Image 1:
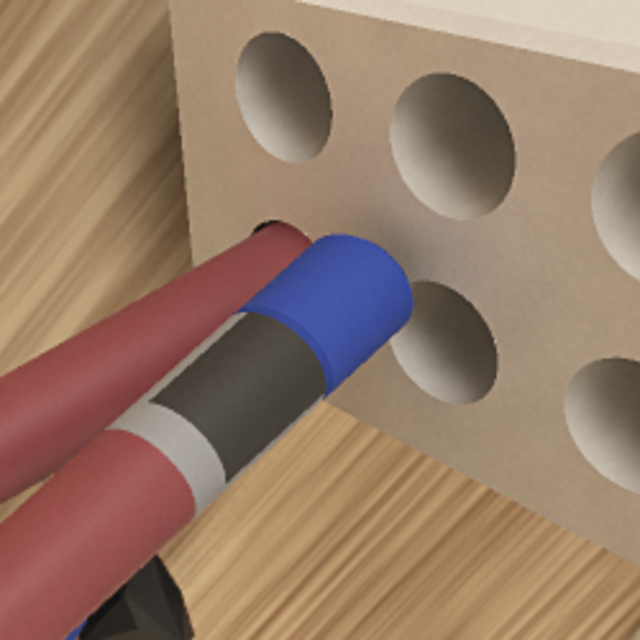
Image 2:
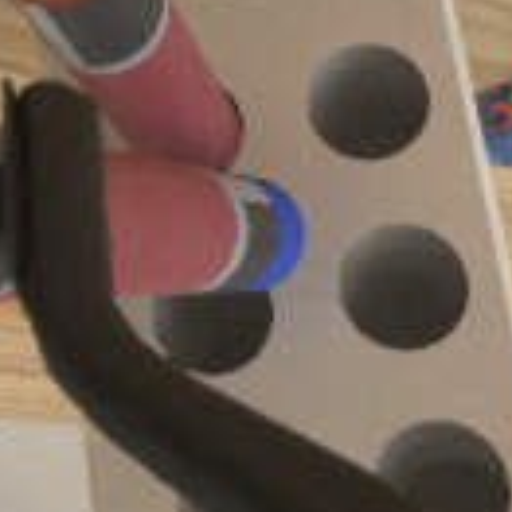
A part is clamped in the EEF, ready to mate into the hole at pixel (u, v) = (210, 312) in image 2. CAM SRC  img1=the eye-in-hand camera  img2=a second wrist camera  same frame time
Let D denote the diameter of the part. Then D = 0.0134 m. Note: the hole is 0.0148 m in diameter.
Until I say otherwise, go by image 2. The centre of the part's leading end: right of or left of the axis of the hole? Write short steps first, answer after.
Leading end at [250, 233], hole at [210, 312]
Gap along the axis ≈ 2.7 mm
Pushed straight in, it lands at [253, 238]
Its miss has a component of 48.0 px right
Scale that way ≈ 8.34 px/mm
Offset = 48.0 / 8.34 = 5.8 mm
Final answer: right
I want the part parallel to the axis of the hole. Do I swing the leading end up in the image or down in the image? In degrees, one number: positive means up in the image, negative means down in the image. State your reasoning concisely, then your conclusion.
Leading end at [250, 233]
50 mm back along its center line: [129, 224]
If it were straight, that would be at [177, 126]
The difference has a component of 91.5 px down in the image
At about 10.25 px/mm, that's 91.5 / 10.25 = 8.9 mm
Its back end leans asin(8.9 / 50) = 10° that way, so its leading end points up in the image
Final answer: -10
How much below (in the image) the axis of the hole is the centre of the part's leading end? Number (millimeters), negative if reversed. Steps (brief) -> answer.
Leading end at [250, 233], hole at [210, 312]
Gap along the axis ≈ 2.7 mm
Pushed straight in, it lands at [253, 238]
Its miss has a component of 71.5 px up in the image
Scale that way ≈ 8.35 px/mm
Offset = 71.5 / 8.35 = 8.6 mm
Final answer: -8.6
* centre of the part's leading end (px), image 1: [362, 279]
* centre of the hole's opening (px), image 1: [440, 343]
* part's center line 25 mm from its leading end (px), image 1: [204, 424]
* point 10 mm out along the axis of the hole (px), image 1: [363, 387]
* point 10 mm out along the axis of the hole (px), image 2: [197, 297]
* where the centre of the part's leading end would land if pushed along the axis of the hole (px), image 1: [383, 268]
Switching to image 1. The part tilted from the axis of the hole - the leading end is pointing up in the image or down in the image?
up
